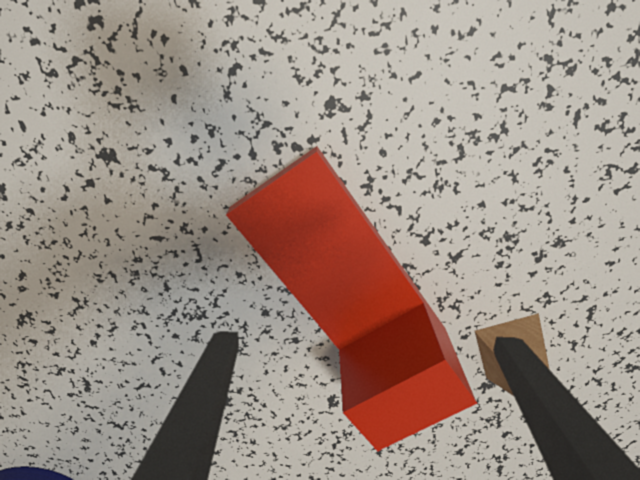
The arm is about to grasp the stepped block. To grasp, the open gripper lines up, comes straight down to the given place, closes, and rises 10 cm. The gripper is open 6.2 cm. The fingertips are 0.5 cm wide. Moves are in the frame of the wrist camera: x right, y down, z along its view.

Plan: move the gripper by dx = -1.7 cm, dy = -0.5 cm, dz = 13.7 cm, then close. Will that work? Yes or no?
No

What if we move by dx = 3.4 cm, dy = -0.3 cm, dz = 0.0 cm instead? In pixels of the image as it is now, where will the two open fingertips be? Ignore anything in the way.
(379, 326) and (635, 331)
